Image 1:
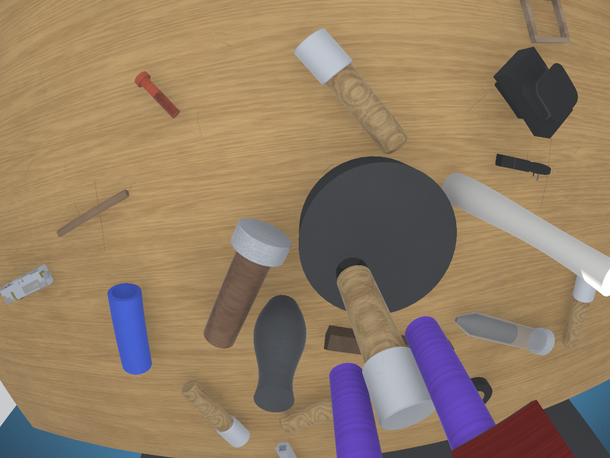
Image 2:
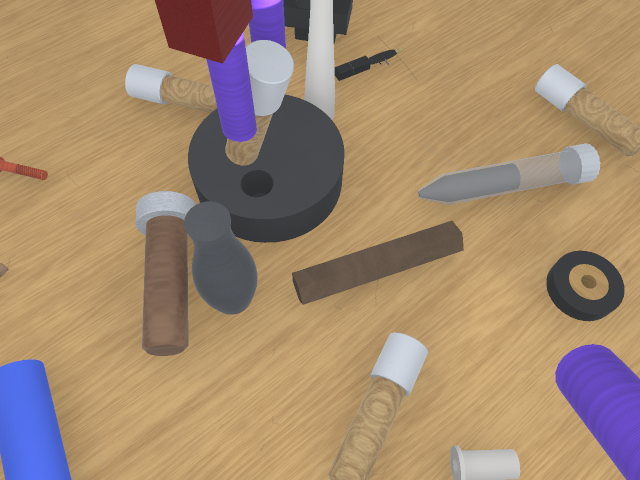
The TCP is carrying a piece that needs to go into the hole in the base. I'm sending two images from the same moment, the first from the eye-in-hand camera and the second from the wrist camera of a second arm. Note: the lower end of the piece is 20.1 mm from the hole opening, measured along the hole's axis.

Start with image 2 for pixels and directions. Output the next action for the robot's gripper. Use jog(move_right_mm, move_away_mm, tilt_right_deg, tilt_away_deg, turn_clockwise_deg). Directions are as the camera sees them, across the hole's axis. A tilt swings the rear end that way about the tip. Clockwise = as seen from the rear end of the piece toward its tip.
jog(5.4, -6.4, -13, 10, 0)
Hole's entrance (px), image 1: (352, 272)
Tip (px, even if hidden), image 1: (353, 276)
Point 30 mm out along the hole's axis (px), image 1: (360, 301)
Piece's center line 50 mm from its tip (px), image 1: (388, 362)
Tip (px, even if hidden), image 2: (241, 152)
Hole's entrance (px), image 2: (257, 183)
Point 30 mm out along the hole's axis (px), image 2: (251, 149)
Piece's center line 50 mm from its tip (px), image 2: (258, 95)
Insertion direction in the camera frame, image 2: [-0.02, 0.47, 0.88]
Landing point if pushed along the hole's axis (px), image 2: (245, 175)
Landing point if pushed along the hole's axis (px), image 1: (347, 259)
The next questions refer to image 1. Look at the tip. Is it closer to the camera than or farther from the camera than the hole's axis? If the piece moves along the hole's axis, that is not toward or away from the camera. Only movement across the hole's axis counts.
Closer
